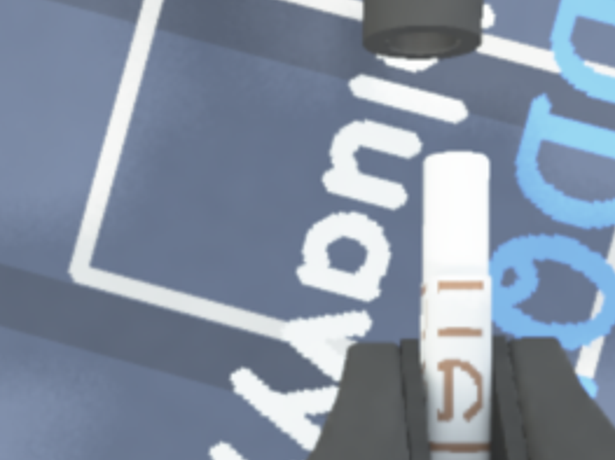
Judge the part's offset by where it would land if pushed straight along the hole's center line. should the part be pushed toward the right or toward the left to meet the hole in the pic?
toward the left
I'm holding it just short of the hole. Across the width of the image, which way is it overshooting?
To the right.
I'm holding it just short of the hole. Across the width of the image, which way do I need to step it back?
To the left.
